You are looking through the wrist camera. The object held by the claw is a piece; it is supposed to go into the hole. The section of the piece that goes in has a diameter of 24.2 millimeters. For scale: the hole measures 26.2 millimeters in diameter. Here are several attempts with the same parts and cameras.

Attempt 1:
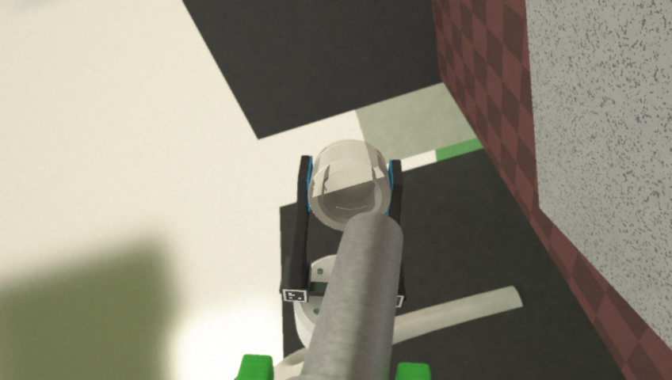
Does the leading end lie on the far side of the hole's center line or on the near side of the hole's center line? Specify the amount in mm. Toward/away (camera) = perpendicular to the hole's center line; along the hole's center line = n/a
4 mm to the far side
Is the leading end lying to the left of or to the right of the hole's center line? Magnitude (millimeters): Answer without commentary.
10 mm right
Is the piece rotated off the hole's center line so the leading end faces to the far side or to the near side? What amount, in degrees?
2.5 degrees to the near side
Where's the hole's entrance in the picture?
(349, 197)
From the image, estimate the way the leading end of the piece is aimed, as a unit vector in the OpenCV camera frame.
[0.20, -0.53, 0.83]

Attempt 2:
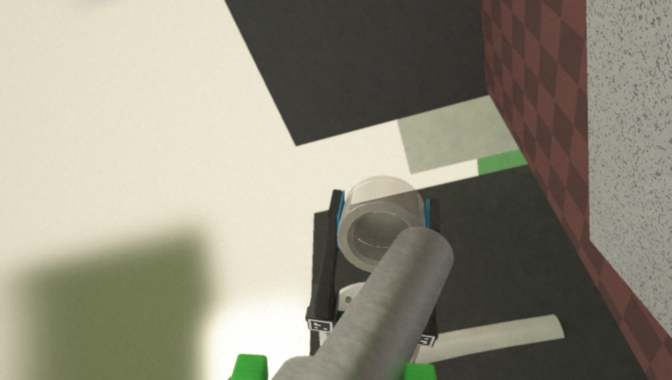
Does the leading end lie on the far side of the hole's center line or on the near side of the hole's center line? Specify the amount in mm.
1 mm to the near side
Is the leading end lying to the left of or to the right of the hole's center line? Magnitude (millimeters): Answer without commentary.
18 mm right
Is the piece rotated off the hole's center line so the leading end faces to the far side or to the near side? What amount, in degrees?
2.4 degrees to the far side
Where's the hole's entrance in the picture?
(381, 240)
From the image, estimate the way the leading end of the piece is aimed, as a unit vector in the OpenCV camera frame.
[0.47, -0.42, 0.77]

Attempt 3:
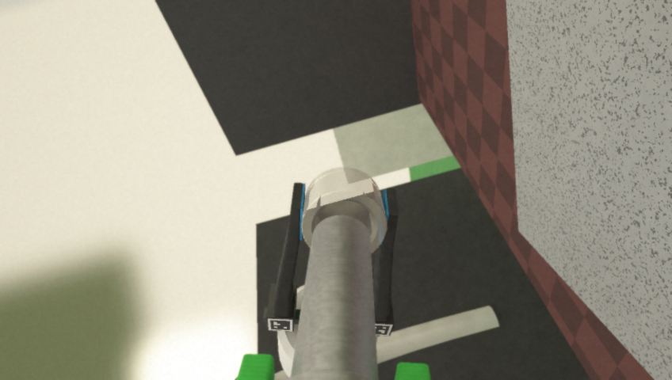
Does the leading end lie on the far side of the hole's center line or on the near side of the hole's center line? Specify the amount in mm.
2 mm to the near side
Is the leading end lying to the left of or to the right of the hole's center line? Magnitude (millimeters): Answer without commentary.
1 mm left
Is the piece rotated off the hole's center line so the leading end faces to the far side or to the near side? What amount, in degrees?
2.0 degrees to the near side
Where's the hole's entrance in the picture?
(344, 228)
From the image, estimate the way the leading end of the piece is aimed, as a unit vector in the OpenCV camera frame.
[0.04, -0.49, 0.87]

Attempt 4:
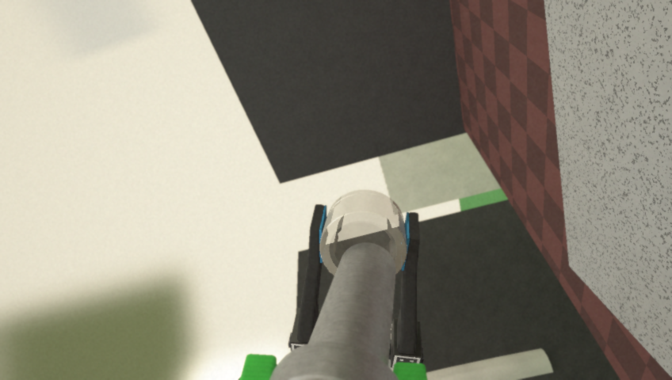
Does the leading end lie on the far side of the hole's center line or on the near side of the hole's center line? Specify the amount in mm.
6 mm to the far side
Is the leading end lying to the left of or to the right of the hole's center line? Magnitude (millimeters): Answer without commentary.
3 mm right
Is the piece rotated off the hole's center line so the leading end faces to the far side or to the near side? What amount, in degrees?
7.1 degrees to the far side
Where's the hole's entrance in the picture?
(362, 250)
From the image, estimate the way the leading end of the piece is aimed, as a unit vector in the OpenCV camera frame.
[0.18, -0.27, 0.95]

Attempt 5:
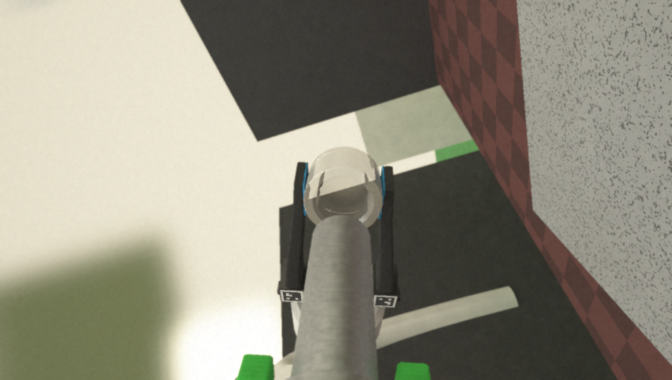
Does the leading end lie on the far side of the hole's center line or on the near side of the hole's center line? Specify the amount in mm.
0 mm
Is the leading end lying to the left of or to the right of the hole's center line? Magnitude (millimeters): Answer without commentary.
0 mm
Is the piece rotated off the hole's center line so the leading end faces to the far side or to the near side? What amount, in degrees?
0.0 degrees
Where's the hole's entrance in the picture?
(343, 202)
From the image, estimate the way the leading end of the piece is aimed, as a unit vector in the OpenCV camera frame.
[0.04, -0.49, 0.87]
